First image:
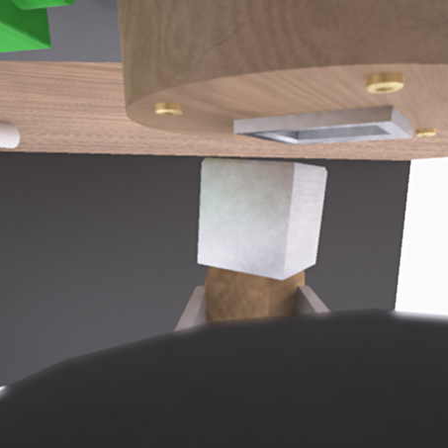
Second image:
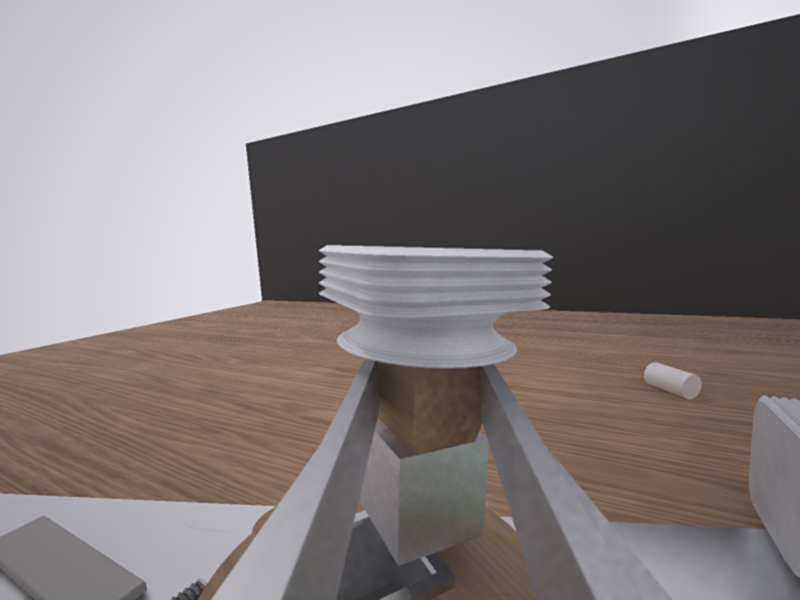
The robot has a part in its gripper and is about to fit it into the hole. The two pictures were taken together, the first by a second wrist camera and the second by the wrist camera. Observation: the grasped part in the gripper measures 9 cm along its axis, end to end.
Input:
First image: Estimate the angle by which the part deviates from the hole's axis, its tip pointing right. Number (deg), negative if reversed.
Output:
5
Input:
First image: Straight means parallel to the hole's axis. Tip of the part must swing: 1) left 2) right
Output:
1
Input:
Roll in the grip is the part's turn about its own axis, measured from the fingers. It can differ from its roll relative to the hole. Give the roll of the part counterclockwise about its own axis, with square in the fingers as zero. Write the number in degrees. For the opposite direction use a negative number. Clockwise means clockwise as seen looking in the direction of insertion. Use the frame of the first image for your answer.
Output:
29
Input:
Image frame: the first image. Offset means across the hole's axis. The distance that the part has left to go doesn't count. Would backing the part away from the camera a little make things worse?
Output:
Yes
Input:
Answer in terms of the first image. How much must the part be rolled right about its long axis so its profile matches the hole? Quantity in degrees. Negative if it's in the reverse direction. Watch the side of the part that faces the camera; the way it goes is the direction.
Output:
0
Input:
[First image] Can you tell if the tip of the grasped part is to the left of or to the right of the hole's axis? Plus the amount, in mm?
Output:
18.3 mm left
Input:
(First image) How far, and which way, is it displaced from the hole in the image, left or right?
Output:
18.3 mm left
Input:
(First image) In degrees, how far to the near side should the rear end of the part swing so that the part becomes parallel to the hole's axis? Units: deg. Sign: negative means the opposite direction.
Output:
1
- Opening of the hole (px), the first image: (328, 135)
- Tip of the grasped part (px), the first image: (267, 162)
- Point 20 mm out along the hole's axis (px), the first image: (325, 205)
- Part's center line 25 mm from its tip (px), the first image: (261, 240)
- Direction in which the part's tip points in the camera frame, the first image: [0.07, -0.95, -0.29]
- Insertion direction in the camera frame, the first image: [-0.01, -0.96, -0.27]
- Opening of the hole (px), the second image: (365, 556)
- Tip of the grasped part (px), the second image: (418, 520)
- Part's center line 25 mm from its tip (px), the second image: (421, 449)
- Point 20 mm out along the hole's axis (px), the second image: (360, 499)
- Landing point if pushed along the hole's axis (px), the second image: (419, 539)
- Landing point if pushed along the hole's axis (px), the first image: (268, 138)
